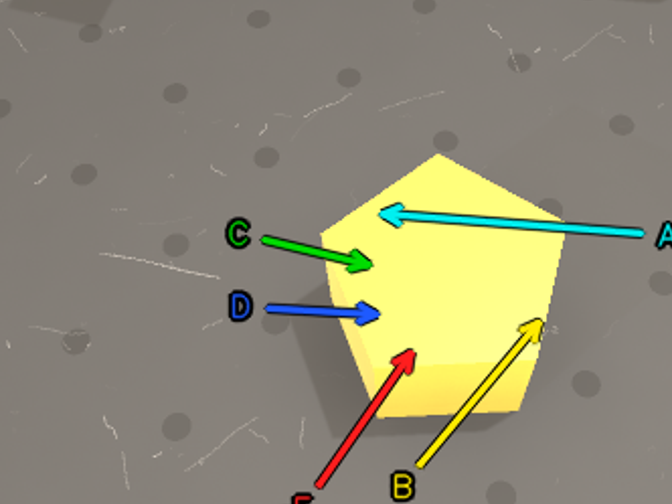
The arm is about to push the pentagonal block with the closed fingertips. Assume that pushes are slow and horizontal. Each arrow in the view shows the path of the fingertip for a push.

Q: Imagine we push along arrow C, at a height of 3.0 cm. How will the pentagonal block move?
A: It slides along with almost no turn.
